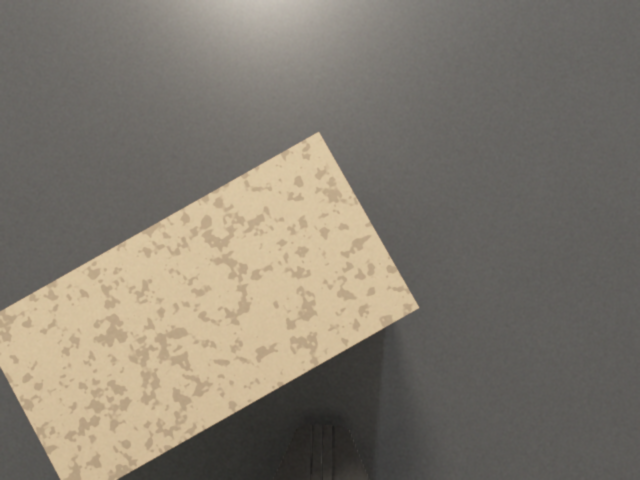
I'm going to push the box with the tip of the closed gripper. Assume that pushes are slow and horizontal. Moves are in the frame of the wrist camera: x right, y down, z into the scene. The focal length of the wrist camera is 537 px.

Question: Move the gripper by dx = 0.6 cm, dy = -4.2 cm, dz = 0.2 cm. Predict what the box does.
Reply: It slides, and turns counterclockwise by about 25° (seen from above).
